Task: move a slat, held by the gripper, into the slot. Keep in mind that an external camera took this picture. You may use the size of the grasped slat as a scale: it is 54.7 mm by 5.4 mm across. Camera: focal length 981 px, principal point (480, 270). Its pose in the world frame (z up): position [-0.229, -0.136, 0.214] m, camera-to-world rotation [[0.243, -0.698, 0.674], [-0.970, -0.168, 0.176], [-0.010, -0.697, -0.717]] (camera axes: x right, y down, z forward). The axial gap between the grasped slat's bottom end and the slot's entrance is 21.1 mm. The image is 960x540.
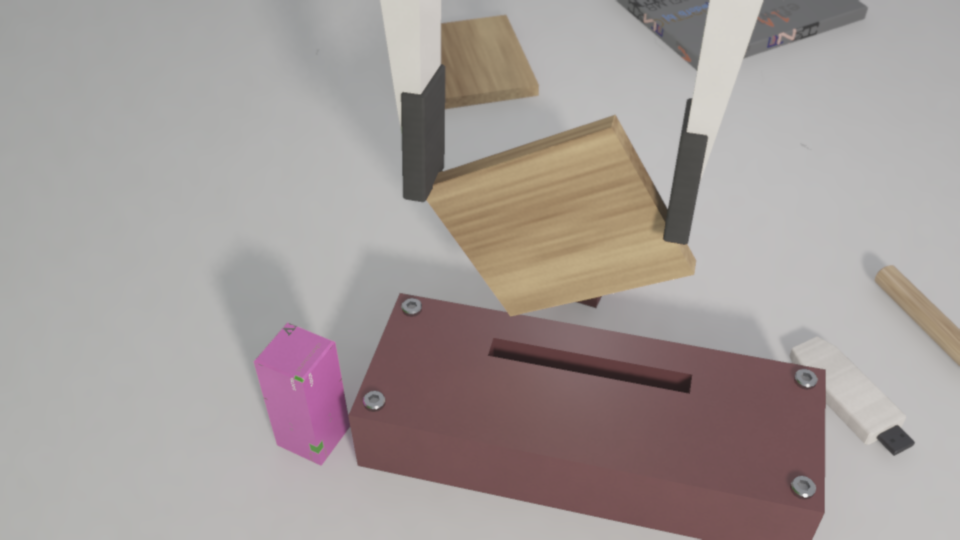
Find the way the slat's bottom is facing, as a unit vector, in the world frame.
[-0.01, -0.51, -0.86]
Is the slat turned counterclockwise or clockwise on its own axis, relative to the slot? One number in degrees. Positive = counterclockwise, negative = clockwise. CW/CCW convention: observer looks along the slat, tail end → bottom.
0
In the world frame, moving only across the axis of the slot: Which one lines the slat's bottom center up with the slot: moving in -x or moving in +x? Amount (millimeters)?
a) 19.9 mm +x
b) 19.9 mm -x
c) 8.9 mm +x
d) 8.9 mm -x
d
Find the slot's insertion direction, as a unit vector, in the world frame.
[0.00, 0.00, -1.00]
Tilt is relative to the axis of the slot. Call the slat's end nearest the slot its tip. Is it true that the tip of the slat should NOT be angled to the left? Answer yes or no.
no
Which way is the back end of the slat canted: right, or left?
It's canted left.
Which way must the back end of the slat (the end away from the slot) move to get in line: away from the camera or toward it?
Toward it
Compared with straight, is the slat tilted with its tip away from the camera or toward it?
It's tilted with its tip toward the camera.
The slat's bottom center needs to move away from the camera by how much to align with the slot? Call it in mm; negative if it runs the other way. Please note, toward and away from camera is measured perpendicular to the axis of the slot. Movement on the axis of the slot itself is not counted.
-8.9
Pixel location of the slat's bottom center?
(599, 290)
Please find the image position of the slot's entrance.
(589, 365)
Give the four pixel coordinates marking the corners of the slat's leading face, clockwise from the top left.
(515, 303), (696, 260), (694, 275), (510, 316)
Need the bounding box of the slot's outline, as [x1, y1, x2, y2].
[487, 337, 692, 393]
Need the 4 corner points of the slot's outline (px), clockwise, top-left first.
(493, 337), (692, 374), (689, 393), (487, 355)
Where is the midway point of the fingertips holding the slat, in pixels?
(548, 202)
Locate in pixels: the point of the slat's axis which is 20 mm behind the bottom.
(565, 237)
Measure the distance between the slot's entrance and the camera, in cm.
27.5 cm
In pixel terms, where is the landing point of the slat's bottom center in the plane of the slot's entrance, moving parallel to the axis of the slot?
(593, 340)
